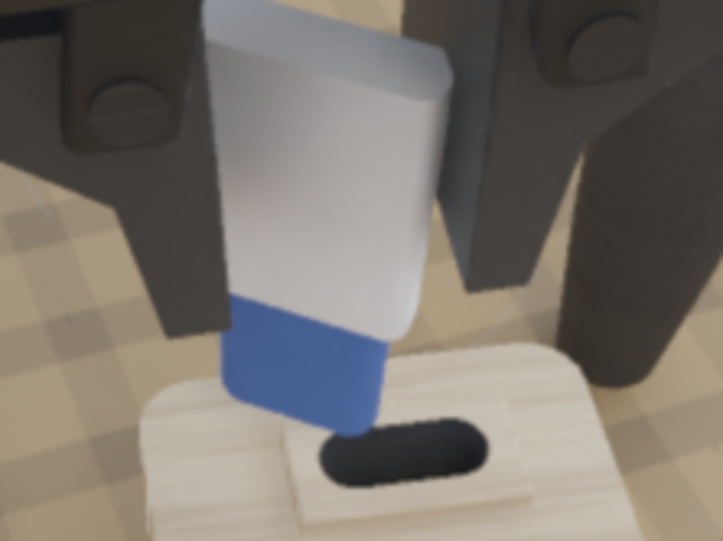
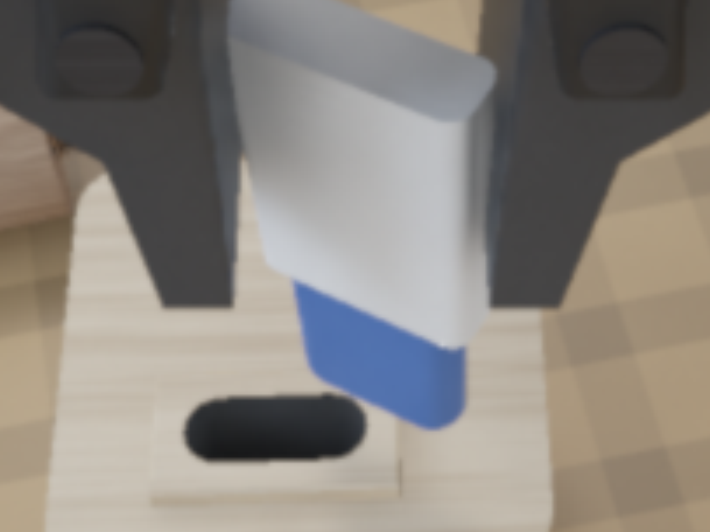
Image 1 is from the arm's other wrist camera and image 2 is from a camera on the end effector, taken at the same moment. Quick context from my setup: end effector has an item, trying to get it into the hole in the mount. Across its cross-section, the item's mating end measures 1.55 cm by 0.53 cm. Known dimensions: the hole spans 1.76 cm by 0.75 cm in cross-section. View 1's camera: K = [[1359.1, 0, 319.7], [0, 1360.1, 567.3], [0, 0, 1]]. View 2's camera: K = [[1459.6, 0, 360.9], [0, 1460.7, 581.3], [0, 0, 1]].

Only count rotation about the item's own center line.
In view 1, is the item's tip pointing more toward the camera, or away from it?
away

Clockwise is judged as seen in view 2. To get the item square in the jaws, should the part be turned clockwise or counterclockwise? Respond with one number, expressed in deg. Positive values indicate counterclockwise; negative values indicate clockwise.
+31

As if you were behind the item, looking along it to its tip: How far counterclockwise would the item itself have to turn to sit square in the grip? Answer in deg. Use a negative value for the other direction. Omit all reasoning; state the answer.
+31
